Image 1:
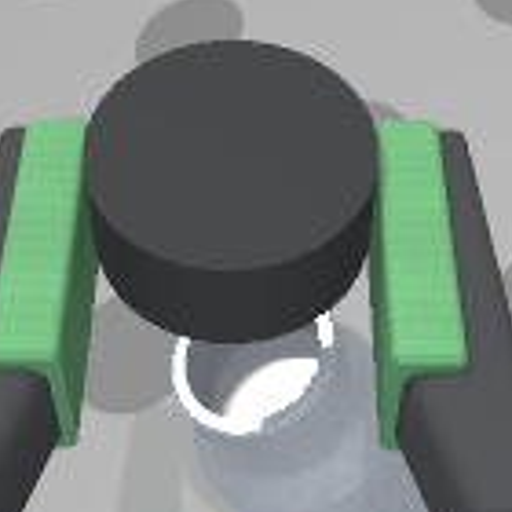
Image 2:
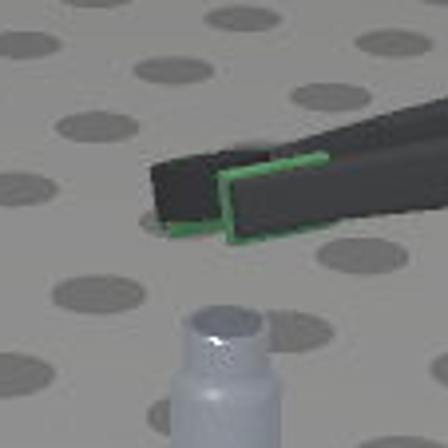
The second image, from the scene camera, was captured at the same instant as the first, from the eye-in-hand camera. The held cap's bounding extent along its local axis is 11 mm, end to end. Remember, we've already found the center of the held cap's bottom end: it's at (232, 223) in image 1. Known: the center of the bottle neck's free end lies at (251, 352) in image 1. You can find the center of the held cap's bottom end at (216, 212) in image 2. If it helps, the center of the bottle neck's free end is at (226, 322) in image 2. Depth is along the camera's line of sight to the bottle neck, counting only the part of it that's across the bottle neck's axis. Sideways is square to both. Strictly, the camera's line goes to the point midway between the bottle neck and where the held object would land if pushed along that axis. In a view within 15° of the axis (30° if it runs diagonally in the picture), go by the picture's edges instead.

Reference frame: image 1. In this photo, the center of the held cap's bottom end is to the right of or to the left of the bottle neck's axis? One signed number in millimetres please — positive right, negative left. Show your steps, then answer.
Lower end at (232, 223), bottle neck at (251, 352)
Gap along the axis ≈ 22.9 mm
Pushed straight on, it lands at (305, 345)
Its miss has a component of 48.8 px right
Scale that way ≈ 9.58 px/mm
Offset = 48.8 / 9.58 = 5.1 mm
So: 5.1
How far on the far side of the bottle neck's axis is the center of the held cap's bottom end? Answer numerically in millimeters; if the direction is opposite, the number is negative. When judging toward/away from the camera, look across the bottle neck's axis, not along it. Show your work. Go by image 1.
Image 1: lower end at (232, 223), bottle neck at (251, 352)
Image 2: lower end at (216, 212), bottle neck at (226, 322)
Let g be the gap along the axis, d the offset away from image 1's camera, and s the offset to the right in image 1
s ≈ 5.1 mm
In image 1 it looks 10.4 mm out along the axis: 0.57 g + 0.82 d - 0.03 s = 10.4
In image 2 it looks 23.0 mm out along the axis: 0.91 g - 0.34 d + 0.25 s = 23.0
Solving: g = 22.8 mm, d = -3.0 mm
So: -3.0
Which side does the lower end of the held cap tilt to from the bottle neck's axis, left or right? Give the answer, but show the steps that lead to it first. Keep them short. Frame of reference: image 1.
Lower end at (232, 223)
10 mm back along its center line: (230, 154)
If it were straight, that would be at (194, 159)
The difference has a component of 33.4 px right
At about 11.68 px/mm, that's 33.4 / 11.68 = 2.9 mm
Its upper end leans asin(2.9 / 10) = 17° that way, so its lower end points left
So: Left
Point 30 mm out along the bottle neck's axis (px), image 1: (143, 189)
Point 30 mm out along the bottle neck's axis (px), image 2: (228, 190)
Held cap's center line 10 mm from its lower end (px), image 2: (209, 164)
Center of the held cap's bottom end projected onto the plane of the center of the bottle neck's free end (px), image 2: (215, 311)
